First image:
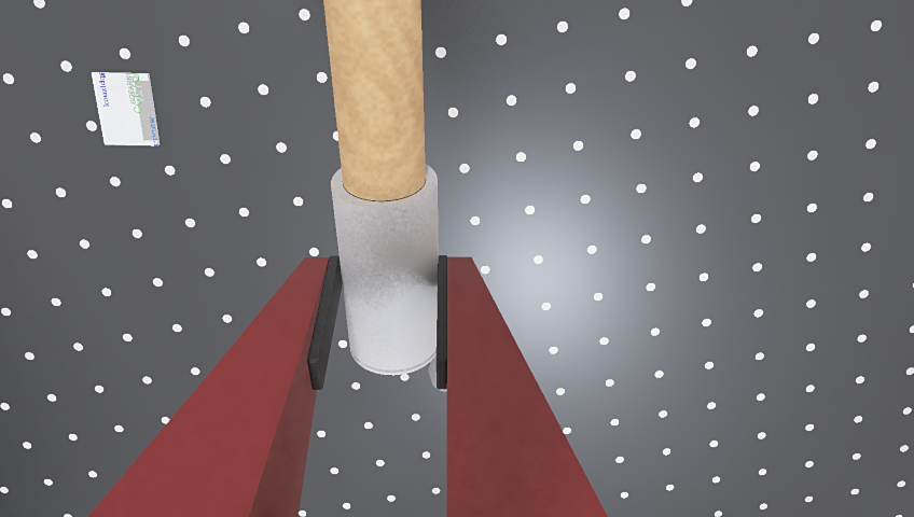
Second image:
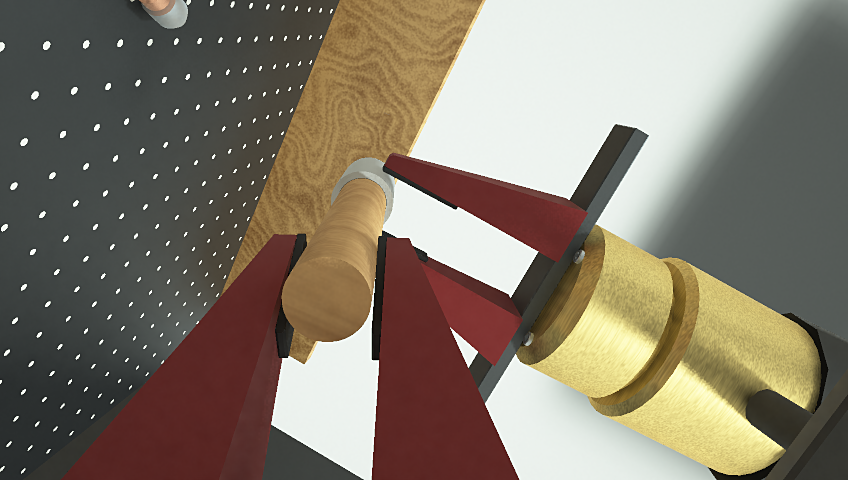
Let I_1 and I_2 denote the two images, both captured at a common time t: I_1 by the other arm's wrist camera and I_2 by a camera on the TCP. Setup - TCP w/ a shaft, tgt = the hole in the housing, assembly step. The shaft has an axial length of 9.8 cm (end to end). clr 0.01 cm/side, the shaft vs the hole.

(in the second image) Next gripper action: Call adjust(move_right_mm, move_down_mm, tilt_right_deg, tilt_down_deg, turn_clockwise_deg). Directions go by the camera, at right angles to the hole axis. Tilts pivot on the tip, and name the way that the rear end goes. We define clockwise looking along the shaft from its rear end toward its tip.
adjust(0.0, 0.0, 0, 0, 0)

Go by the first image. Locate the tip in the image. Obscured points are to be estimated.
(384, 179)

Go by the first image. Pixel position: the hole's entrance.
(384, 180)

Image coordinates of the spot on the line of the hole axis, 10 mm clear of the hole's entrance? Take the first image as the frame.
(381, 131)

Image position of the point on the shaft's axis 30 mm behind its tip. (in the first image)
(373, 18)

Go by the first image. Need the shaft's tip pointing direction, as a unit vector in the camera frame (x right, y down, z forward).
[0.00, 0.81, 0.59]

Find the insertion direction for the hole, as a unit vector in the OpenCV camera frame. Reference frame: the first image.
[0.00, 0.81, 0.59]

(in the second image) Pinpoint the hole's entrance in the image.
(362, 202)

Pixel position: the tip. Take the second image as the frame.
(362, 202)

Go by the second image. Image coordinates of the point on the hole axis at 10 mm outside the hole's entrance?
(360, 207)

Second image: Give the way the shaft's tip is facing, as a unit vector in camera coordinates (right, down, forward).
[-0.03, -0.23, 0.97]

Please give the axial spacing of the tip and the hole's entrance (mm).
0 mm

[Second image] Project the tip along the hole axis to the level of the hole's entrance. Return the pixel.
(362, 202)

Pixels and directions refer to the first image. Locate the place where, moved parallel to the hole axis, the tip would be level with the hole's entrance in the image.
(384, 180)
